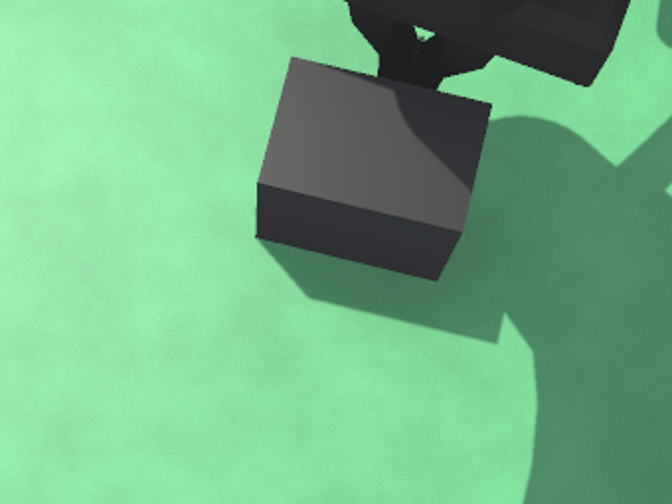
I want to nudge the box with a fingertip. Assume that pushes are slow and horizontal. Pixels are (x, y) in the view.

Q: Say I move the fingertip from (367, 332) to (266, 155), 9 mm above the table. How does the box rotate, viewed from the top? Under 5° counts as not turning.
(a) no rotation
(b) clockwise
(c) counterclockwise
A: b

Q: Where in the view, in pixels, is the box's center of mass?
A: (367, 174)

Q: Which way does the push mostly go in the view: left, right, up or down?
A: up
